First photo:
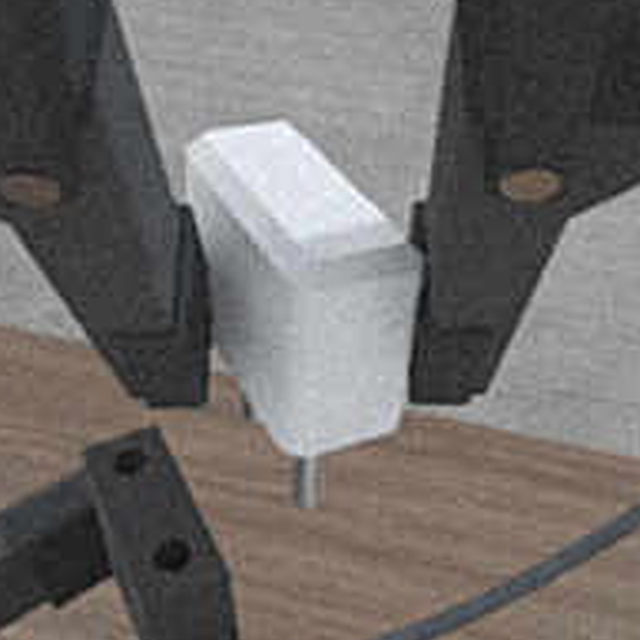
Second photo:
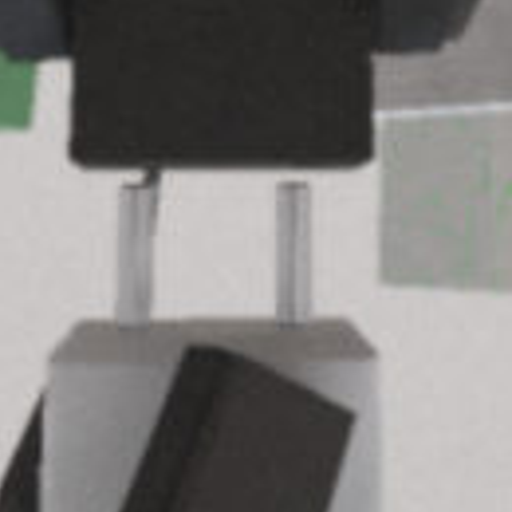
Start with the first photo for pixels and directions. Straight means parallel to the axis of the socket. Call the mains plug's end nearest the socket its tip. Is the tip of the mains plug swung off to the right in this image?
No.

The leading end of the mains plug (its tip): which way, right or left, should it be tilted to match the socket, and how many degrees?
Right, 6°

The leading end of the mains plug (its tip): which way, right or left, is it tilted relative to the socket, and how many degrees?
Left, 6°

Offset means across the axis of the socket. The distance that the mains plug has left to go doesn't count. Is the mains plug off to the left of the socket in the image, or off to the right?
It's off to the right.

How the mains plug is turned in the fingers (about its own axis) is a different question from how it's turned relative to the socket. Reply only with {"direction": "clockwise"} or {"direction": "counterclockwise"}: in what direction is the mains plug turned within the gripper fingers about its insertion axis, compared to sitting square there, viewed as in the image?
{"direction": "counterclockwise"}

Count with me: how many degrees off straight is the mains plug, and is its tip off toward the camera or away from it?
2 degrees, toward the camera.

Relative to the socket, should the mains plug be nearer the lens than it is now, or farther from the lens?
Nearer

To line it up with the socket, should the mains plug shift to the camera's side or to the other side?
the camera's side

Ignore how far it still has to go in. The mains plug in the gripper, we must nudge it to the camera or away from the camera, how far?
To the camera, 5.0 mm.
